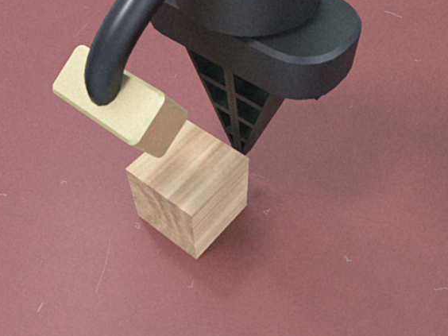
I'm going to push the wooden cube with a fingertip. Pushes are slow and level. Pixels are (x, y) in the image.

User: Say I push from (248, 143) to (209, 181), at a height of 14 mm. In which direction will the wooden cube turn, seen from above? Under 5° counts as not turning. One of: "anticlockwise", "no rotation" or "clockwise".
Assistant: no rotation
